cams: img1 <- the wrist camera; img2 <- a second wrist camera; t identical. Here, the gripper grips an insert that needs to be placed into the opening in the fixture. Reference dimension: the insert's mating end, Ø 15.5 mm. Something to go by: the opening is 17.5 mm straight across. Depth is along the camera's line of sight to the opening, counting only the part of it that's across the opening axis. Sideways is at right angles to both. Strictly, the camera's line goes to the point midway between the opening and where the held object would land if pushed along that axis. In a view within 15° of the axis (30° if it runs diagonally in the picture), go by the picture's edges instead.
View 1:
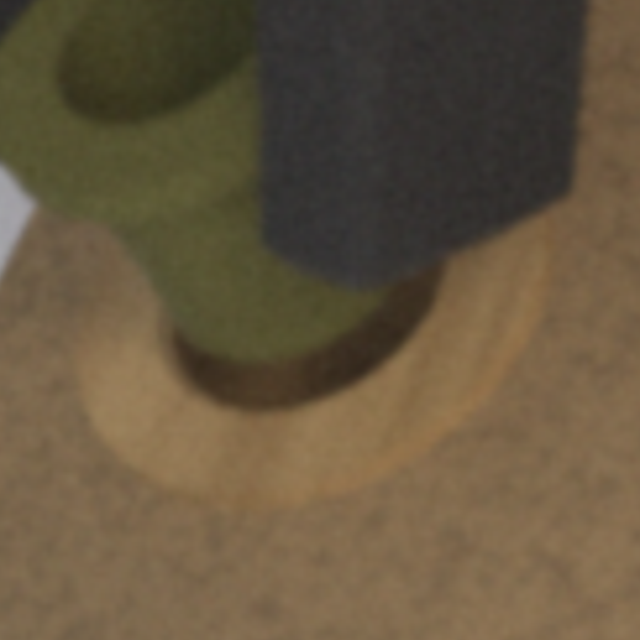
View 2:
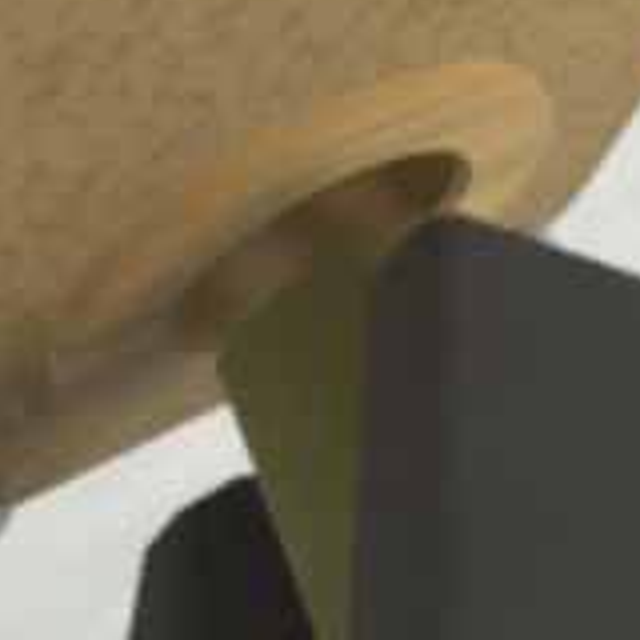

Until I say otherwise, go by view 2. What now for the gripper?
It's lined up and straight, so slide it straight in.
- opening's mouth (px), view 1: [300, 284]
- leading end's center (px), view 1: [289, 253]
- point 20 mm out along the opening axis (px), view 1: [150, 33]
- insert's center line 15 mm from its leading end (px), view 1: [179, 65]
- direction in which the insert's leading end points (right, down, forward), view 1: [0.37, 0.46, 0.81]
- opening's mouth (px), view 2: [326, 253]
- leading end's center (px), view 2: [350, 296]
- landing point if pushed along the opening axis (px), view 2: [328, 248]
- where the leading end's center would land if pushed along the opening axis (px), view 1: [307, 284]

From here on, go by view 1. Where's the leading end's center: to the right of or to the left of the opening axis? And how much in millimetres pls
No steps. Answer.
right, 0.4 mm
